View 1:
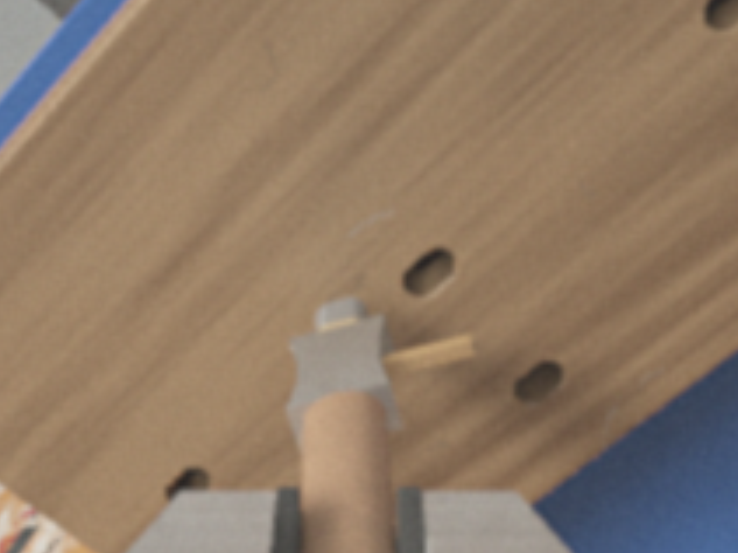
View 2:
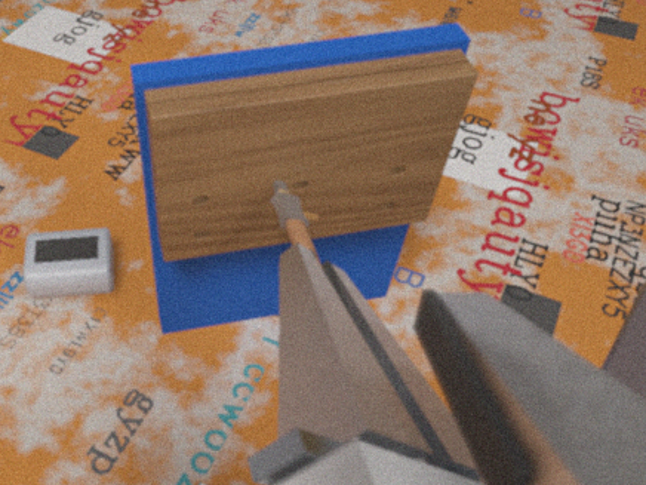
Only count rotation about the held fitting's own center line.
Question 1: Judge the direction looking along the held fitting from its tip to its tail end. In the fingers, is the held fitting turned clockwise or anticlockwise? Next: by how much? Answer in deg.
clockwise, 15.7°

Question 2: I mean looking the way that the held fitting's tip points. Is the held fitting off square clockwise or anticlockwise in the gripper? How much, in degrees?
anticlockwise, 15.7°

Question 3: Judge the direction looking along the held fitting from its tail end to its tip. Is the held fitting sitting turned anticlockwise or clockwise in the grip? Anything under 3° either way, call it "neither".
anticlockwise
